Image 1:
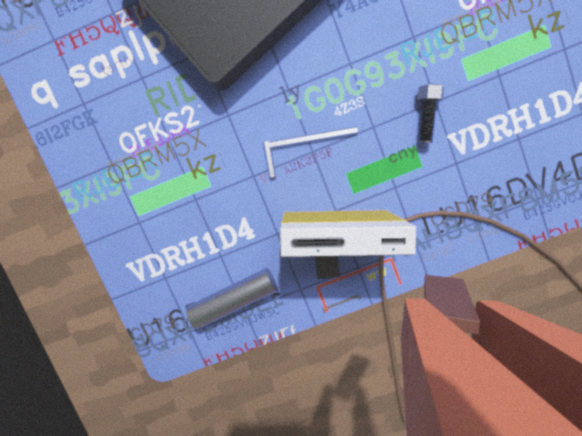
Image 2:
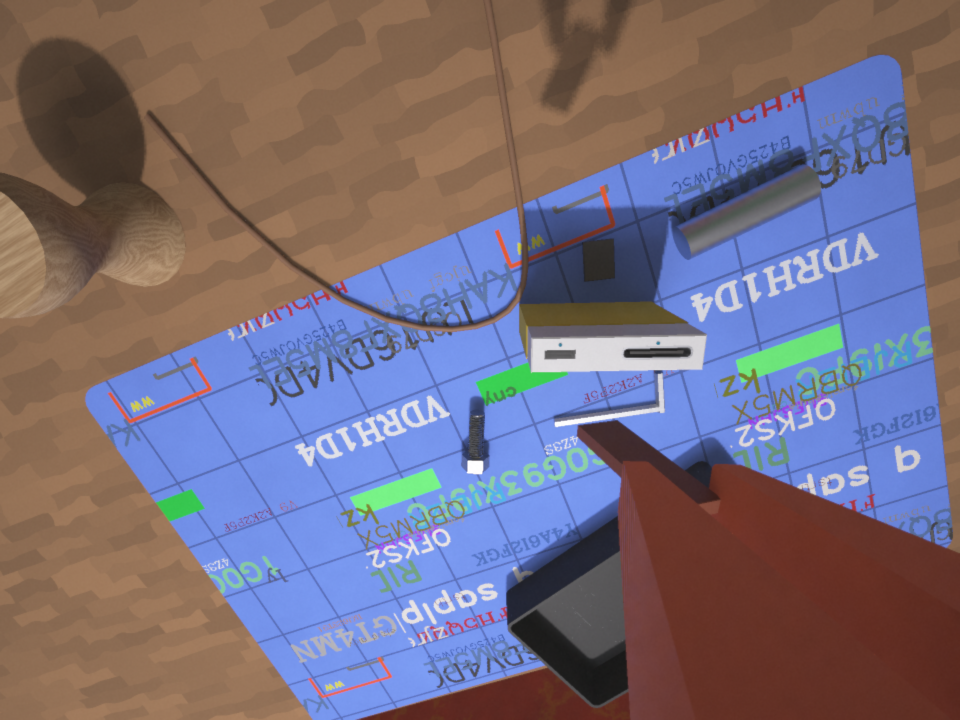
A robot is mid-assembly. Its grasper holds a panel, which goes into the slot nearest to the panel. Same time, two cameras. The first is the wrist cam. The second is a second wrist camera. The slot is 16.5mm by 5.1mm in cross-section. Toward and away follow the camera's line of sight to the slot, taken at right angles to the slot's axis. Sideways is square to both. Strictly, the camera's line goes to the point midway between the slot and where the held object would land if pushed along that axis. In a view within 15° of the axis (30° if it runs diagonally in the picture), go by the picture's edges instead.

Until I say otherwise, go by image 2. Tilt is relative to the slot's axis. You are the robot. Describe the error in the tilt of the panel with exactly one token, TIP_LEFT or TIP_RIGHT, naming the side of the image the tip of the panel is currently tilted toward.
TIP_LEFT
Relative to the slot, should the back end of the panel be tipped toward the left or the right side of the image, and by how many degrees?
Toward the left side, 16 degrees
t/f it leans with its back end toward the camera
false
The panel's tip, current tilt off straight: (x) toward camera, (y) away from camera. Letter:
x
